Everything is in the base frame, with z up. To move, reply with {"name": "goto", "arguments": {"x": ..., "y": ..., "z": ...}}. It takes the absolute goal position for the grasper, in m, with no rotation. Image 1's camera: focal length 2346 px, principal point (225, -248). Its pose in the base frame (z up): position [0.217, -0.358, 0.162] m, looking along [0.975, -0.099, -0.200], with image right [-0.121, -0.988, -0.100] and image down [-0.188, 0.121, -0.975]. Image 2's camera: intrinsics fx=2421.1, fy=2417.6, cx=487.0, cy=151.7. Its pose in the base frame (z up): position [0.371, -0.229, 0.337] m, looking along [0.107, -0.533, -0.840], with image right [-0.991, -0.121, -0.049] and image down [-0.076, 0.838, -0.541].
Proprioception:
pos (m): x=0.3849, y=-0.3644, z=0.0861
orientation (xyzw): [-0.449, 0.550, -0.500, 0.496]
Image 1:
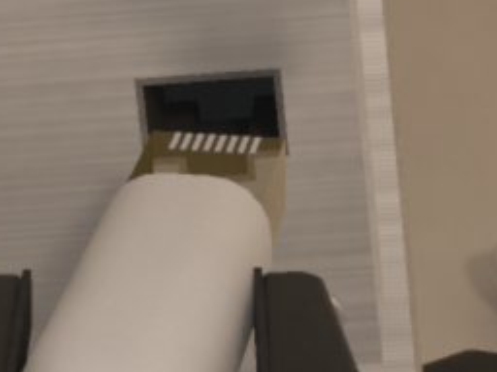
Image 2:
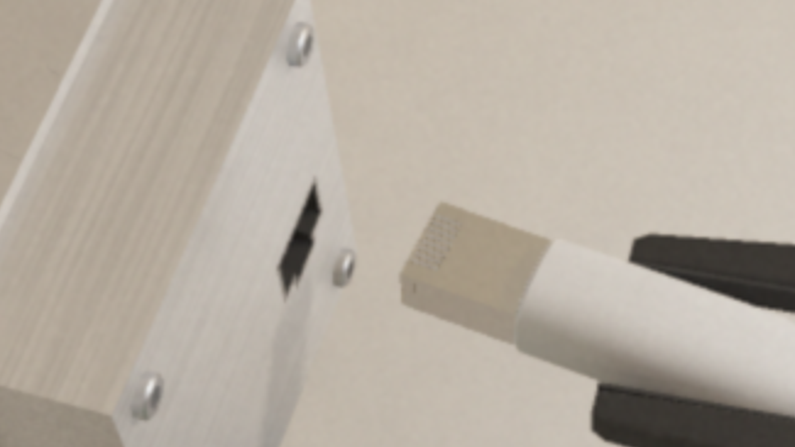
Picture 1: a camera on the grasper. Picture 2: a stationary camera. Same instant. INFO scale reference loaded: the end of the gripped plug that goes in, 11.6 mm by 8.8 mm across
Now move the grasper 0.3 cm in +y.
{"name": "goto", "arguments": {"x": 0.3849, "y": -0.3614, "z": 0.0861}}
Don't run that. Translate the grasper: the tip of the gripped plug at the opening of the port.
{"name": "goto", "arguments": {"x": 0.3999, "y": -0.3654, "z": 0.0853}}
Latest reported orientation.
[-0.449, 0.550, -0.500, 0.496]
